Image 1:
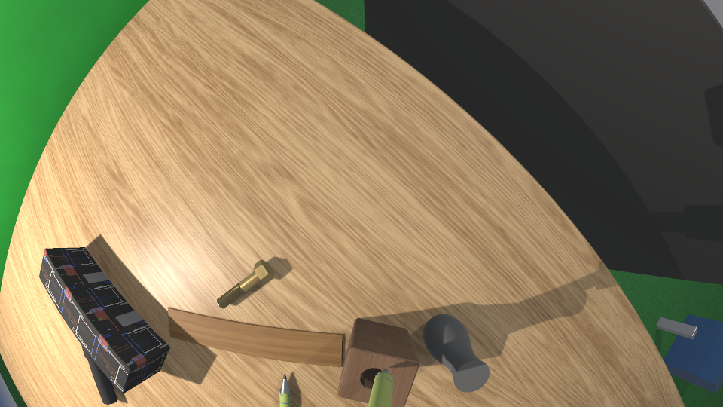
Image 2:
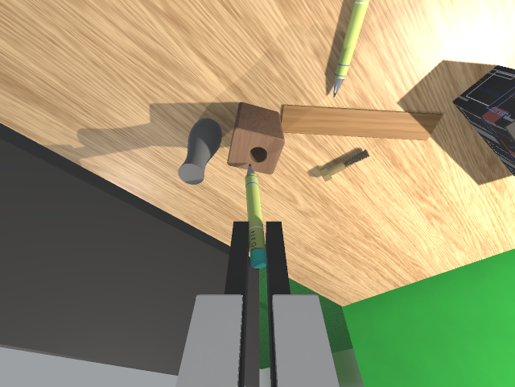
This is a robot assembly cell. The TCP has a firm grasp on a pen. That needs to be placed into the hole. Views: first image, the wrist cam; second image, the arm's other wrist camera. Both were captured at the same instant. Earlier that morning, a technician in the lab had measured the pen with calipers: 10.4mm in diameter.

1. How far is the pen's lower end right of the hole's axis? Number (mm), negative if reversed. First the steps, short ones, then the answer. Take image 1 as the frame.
Leading end at (385, 368), hole at (373, 379)
Gap along the axis ≈ 1.8 mm
Pushed straight in, it lands at (385, 367)
Its miss has a component of 12.5 px right
Scale that way ≈ 1.65 px/mm
Offset = 12.5 / 1.65 = 7.6 mm
Final answer: +7.6

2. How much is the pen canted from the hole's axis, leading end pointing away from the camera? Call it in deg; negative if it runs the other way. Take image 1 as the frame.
+8

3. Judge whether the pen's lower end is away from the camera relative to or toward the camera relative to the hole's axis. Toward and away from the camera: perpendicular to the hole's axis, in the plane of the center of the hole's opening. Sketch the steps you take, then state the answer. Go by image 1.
Image 1: leading end at (385, 368), hole at (373, 379)
Image 2: leading end at (249, 164), hole at (257, 155)
Let g be the gap along the axis, d the offset away from image 1's camera, and s the offset to the right in image 1
s ≈ 7.6 mm
In image 1 it looks -6.2 mm out along the axis: 0.49 g + 0.87 d - 0.04 s = -6.2
In image 2 it looks 7.8 mm out along the axis: 0.51 g - 0.86 d + 0.03 s = 7.8
Solving: g = 1.8 mm, d = -7.8 mm
Final answer: toward

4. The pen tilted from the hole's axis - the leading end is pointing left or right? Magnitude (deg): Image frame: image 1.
right, 5°
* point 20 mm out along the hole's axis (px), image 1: (373, 395)
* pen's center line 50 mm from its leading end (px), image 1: (380, 404)
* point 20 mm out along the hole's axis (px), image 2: (258, 168)
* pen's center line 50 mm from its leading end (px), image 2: (253, 207)
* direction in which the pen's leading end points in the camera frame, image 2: [-0.09, -0.74, 0.66]
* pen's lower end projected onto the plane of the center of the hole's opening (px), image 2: (249, 162)

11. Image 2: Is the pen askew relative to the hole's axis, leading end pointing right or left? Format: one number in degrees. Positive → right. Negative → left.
-5

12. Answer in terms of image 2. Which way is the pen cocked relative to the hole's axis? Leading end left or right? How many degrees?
left, 5°
